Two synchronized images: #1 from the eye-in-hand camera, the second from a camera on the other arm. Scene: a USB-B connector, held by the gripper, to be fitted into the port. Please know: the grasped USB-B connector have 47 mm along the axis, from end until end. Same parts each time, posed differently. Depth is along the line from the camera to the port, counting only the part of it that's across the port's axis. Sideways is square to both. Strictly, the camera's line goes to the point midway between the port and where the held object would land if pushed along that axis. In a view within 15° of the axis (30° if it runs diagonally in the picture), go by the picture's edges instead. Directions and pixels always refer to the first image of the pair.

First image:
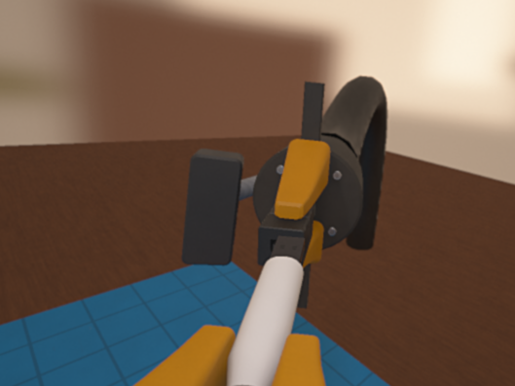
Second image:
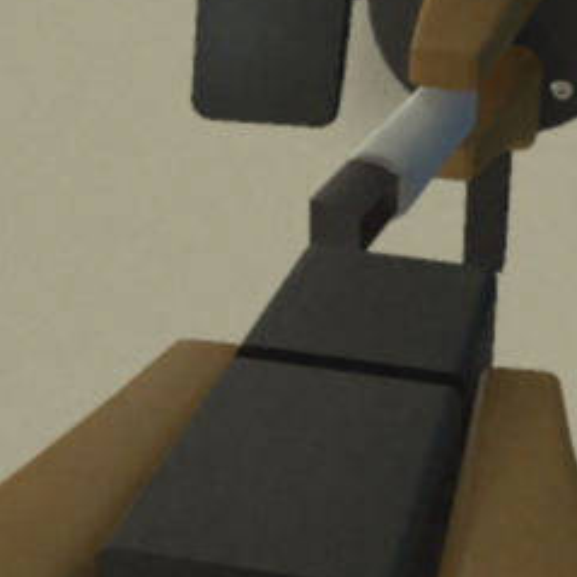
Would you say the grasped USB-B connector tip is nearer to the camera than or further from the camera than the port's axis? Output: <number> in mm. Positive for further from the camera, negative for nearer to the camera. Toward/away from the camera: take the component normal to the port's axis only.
-18.6
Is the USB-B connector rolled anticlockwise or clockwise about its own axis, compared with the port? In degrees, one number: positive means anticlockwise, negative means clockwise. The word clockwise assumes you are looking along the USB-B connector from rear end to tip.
0
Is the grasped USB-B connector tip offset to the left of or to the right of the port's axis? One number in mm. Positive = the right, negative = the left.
3.2

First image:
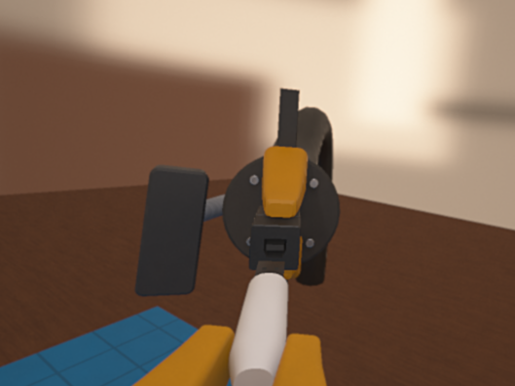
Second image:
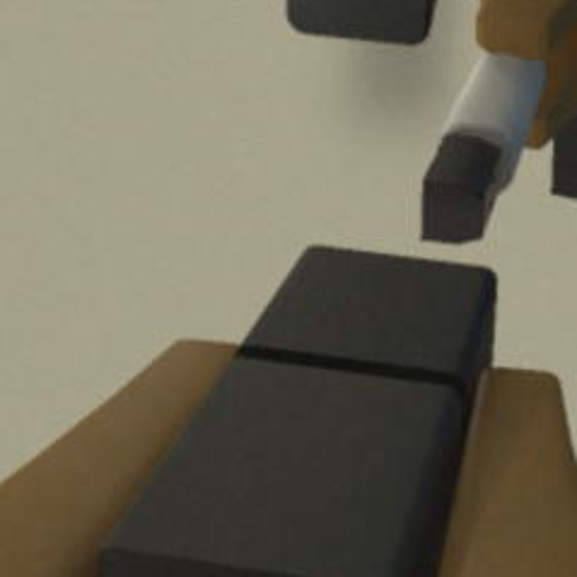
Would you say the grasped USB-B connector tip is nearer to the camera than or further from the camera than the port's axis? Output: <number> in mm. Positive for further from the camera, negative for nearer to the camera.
0.0
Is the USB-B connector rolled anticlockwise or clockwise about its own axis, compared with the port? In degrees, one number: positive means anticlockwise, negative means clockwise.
0
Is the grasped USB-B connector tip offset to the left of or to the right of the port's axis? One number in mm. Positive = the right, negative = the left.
-0.1
